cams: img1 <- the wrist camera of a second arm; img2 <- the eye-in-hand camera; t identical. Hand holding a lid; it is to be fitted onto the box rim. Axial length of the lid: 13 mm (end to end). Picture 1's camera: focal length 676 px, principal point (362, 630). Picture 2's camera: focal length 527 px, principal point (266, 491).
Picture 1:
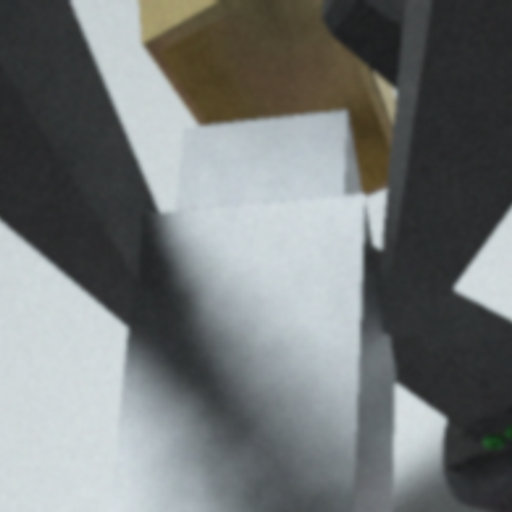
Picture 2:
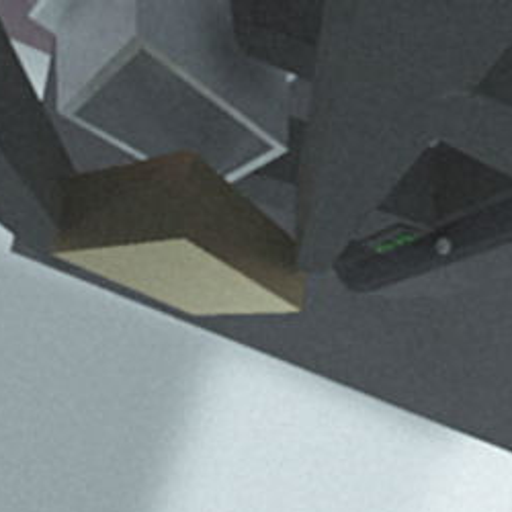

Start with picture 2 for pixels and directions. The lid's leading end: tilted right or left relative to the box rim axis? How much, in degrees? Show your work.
Leading end at (195, 216)
10 mm back along its center line: (190, 271)
If it were straight, that would be at (195, 270)
The difference has a component of 5.0 px left
At about 5.38 px/mm, that's 5.0 / 5.38 = 0.9 mm
Its back end leans asin(0.9 / 10) = 5° that way, so its leading end points right
So: Right, 5 deg

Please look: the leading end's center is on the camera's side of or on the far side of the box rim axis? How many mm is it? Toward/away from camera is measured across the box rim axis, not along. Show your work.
Picture 2: leading end at (195, 216), box rim at (178, 132)
Picture 1: leading end at (294, 121), box rim at (294, 216)
Let g be the gap along the axis, d the offset away from picture 2's camera, and s the offset to the right in picture 2
s ≈ 3.0 mm
In picture 2 it looks 12.9 mm out along the axis: 0.83 g + 0.56 d - 0.01 s = 12.9
In picture 1 it looks -0.8 mm across the axis (right is positive): -0.91 d + 0.4 s = -0.8
Solving: g = 14.1 mm, d = 2.2 mm
So: Far side, 2.2 mm

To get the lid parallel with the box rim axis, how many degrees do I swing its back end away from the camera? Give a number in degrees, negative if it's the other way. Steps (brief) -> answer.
If it were straight, the lid would be seen about 62° from end-on
It's seen about 69° from end-on
Its back end leans 69 - 62 = 7° away from the camera, so its leading end points towards the camera
So: -7

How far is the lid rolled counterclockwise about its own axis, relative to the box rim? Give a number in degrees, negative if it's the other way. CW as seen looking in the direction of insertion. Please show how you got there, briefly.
Across its leading end, its midline runs from (138, 224) to (260, 207)
Matched to the box rim, that would run from (150, 230) to (249, 200)
So it's rolled about 13° clockwise
So: -13

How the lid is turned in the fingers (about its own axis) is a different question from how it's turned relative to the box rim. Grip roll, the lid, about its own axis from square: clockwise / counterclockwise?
Counterclockwise

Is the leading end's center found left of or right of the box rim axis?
Right

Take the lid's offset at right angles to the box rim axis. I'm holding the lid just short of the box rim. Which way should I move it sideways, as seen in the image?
Left.
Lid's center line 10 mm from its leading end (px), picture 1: (288, 70)
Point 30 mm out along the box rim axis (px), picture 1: (302, 61)
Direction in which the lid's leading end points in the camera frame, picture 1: [0.12, 0.97, -0.19]
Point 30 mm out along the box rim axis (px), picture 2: (179, 296)
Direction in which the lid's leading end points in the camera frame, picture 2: [0.10, -0.99, -0.10]
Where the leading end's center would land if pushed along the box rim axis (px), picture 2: (195, 141)
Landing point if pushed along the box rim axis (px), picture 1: (289, 198)

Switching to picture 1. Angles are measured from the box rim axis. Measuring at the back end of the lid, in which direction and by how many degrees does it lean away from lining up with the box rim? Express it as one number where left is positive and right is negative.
+8°
